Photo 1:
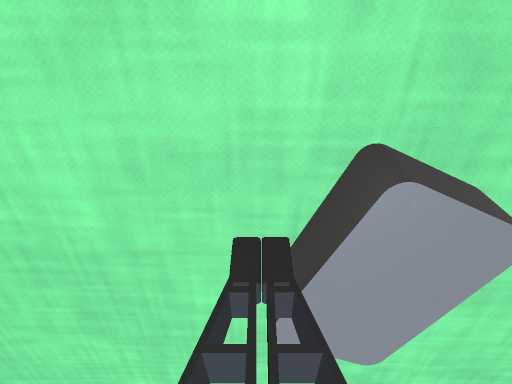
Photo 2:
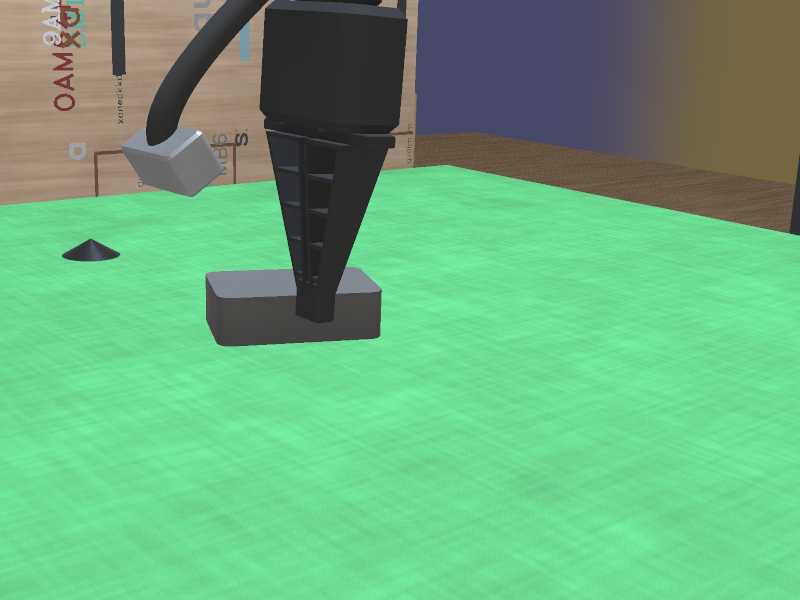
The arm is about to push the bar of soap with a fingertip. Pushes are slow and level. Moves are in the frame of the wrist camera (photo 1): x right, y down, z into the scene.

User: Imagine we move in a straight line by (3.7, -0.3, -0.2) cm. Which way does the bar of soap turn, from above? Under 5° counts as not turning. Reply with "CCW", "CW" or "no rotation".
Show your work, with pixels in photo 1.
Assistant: The push goes from (261, 247) to (362, 240).
In photo 1, it goes mostly right.
The center of mass is at (371, 269). Projected to the push's height, it's at (376, 282).
The push's line passes above the center of mass.
Pushing right, above the center of mass, turns it clockwise.
Answer: CW

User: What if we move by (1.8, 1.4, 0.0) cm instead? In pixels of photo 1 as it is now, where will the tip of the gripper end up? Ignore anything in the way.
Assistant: (310, 283)

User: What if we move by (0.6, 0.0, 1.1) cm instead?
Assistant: (274, 241)

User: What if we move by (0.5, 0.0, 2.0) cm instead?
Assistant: (272, 238)

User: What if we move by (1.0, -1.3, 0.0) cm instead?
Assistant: (287, 212)

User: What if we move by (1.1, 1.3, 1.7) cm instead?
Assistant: (285, 268)
